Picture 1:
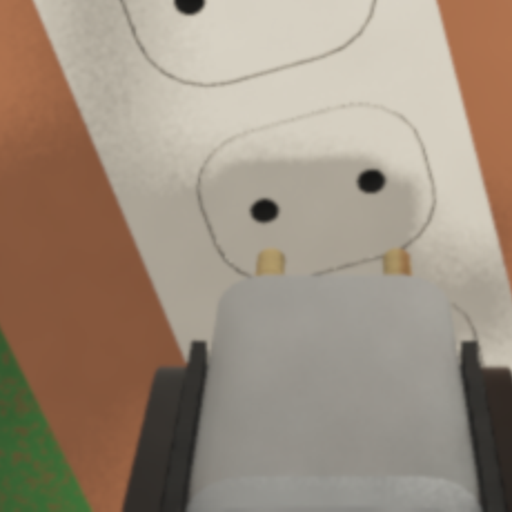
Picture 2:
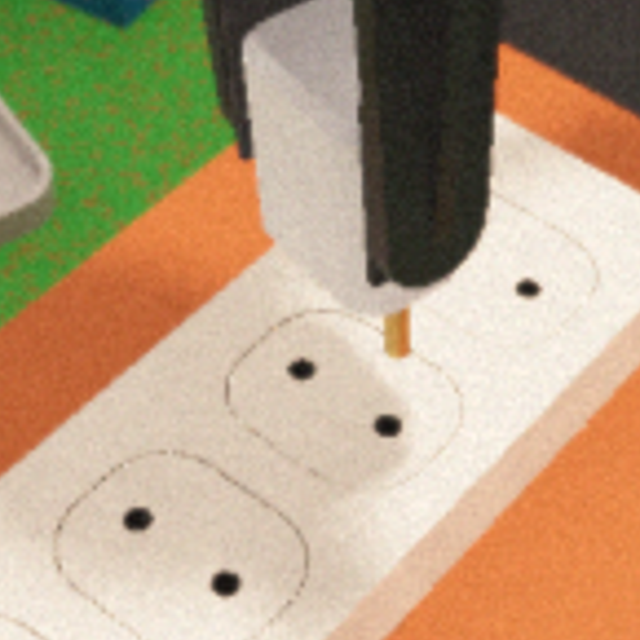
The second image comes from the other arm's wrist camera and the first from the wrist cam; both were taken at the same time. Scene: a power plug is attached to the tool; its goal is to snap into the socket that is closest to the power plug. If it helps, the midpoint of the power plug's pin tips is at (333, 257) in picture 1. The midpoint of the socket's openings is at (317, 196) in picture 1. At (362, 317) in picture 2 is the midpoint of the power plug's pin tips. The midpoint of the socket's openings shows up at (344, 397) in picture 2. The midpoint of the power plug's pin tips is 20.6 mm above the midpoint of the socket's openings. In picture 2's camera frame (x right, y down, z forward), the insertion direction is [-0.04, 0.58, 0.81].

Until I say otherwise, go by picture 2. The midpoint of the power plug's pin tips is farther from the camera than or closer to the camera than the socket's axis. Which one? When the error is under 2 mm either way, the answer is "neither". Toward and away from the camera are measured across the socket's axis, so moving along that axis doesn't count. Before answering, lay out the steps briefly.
Picture 2: tip at (362, 317), socket at (344, 397)
Picture 1: tip at (333, 257), socket at (317, 196)
Let g be the gap along the axis, d the offset away from picture 2's camera, and s the offset to the right in picture 2
s ≈ 2.7 mm
In picture 2 it looks 13.1 mm out along the axis: 0.62 g + 0.79 d - 0.01 s = 13.1
In picture 1 it looks 9.4 mm out along the axis: 0.55 g - 0.55 d - 0.63 s = 9.4
Solving: g = 20.6 mm, d = 0.4 mm
Final answer: neither

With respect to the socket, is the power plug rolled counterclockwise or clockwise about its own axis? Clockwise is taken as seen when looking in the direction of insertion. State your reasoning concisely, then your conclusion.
Across its tip, its midline runs from (352, 322) to (373, 311)
Matched to the socket, that would run from (354, 324) to (370, 309)
So it's rolled about 15° clockwise
Final answer: Clockwise

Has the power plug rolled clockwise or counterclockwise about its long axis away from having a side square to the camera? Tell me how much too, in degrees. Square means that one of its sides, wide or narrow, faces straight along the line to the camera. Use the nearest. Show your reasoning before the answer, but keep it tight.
Across its tip, its midline runs from (352, 322) to (373, 311)
Square to the camera, that would run from (349, 317) to (375, 316)
So it's rolled about 33° counterclockwise
Final answer: Counterclockwise, 33°

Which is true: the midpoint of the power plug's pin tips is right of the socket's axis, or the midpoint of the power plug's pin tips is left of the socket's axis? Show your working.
Tip at (362, 317), socket at (344, 397)
Gap along the axis ≈ 20.6 mm
Pushed straight in, it lands at (360, 395)
Its miss has a component of 16.0 px right
Scale that way ≈ 5.83 px/mm
Offset = 16.0 / 5.83 = 2.7 mm
Final answer: Right

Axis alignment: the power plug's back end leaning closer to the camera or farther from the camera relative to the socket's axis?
Farther

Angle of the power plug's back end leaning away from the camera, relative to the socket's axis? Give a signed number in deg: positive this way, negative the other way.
3

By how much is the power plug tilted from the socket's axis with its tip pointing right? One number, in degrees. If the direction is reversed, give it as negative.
3

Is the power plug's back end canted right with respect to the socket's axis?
No
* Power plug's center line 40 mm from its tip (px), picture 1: (333, 475)
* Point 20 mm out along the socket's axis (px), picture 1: (325, 269)
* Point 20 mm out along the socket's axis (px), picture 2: (345, 321)
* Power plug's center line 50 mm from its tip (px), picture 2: (349, 65)
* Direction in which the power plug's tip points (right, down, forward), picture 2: [0.02, 0.62, 0.78]
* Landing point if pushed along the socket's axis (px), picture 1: (324, 183)
